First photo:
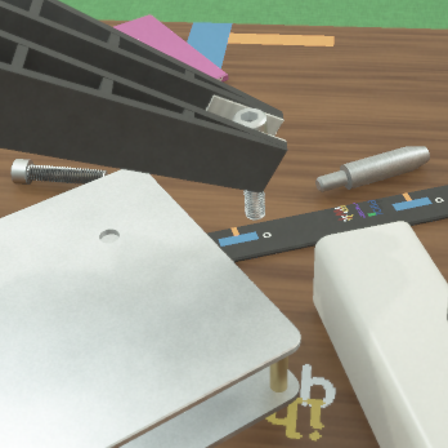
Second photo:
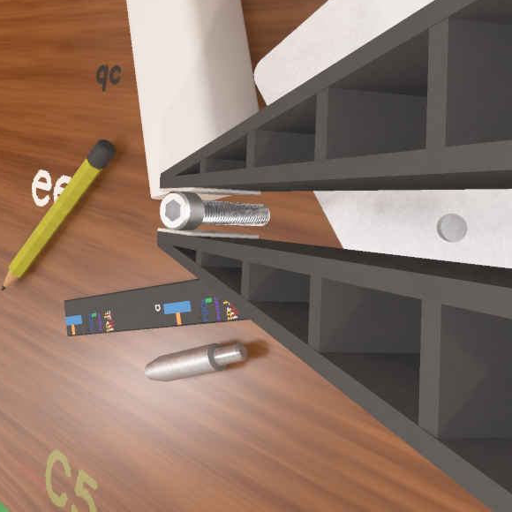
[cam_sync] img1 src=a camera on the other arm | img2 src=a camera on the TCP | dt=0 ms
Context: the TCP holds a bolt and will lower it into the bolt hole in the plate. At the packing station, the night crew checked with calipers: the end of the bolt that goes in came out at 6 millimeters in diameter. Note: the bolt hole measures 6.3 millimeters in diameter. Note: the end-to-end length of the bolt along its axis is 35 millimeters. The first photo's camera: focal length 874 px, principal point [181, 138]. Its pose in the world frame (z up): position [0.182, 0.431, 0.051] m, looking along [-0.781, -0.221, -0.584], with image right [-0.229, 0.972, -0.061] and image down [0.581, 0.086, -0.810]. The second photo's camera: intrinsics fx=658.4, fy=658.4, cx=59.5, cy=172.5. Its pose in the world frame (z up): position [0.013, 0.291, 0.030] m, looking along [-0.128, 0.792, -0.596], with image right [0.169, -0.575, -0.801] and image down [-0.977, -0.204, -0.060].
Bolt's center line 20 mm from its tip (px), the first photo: [252, 160]
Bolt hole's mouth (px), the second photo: [451, 227]
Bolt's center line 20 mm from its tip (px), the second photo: [213, 212]

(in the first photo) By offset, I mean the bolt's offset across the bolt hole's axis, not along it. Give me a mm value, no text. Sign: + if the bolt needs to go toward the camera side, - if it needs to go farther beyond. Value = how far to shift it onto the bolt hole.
-3.9

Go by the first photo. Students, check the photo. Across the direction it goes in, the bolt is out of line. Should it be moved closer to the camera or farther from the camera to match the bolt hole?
Farther

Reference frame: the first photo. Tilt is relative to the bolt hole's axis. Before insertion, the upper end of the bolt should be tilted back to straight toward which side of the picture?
Right
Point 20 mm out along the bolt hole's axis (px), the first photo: [101, 184]
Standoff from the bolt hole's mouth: 7.5 mm
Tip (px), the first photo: [255, 213]
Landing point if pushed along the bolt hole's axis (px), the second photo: [278, 215]
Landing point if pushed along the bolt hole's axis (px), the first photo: [255, 232]
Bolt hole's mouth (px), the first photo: [109, 236]
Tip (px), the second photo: [261, 215]

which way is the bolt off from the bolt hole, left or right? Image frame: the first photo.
right

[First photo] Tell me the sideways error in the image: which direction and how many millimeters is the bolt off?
Right, 44.1 mm

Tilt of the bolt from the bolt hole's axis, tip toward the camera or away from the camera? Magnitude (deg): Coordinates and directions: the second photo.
Away, 2 deg
